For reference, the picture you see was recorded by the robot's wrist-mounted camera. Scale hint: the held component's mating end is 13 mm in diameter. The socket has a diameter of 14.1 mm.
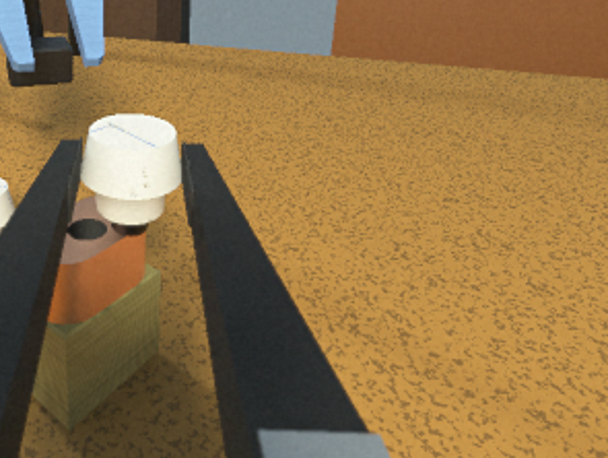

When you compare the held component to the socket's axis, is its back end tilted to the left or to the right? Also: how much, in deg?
1 degree right
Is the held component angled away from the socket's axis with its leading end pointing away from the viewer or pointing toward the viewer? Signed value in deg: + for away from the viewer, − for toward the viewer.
3
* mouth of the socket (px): (87, 229)
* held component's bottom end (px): (129, 226)
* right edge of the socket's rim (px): (107, 228)
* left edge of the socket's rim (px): (67, 229)
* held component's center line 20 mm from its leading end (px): (131, 175)
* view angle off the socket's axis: 58 degrees
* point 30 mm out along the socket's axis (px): (85, 150)
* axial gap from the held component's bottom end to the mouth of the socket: 1.1 mm
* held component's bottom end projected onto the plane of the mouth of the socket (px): (129, 228)
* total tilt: 3 degrees
